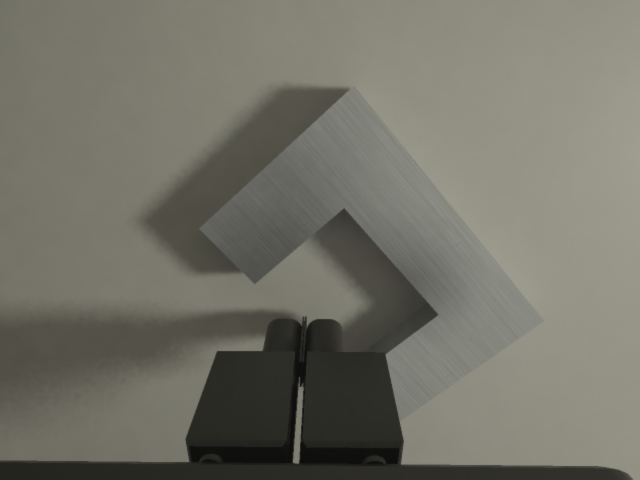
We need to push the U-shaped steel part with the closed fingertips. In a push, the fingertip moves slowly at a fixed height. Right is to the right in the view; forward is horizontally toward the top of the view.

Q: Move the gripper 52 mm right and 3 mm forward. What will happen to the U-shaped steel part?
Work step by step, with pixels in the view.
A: The push goes from (304, 327) to (452, 319).
In the view, it goes mostly right.
The center of mass is at (387, 260).
The push's line passes below the center of mass.
Pushing right, below the center of mass, turns it counterclockwise.
Answer: It slides, and turns counterclockwise by about 25° (seen from above).

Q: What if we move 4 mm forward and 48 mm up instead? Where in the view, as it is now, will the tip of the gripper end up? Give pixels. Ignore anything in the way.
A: (296, 410)
